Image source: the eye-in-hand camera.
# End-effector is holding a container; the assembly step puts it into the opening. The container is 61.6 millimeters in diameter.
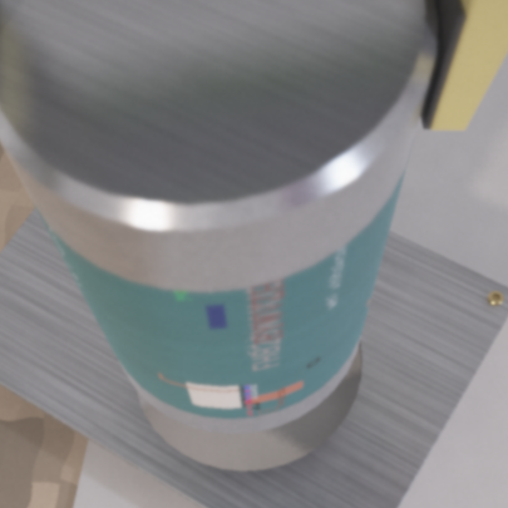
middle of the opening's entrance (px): x=246, y=359
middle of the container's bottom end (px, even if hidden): x=236, y=318
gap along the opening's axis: 2.2 cm
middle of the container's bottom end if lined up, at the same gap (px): x=242, y=323
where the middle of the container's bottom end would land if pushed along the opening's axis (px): x=241, y=354
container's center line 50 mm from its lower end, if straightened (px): x=221, y=190
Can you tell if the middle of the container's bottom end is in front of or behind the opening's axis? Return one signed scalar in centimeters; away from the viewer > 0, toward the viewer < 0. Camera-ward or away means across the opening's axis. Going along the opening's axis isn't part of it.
0.2
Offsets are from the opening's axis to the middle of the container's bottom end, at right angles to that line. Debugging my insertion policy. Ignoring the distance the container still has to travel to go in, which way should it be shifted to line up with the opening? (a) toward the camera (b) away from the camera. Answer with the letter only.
a
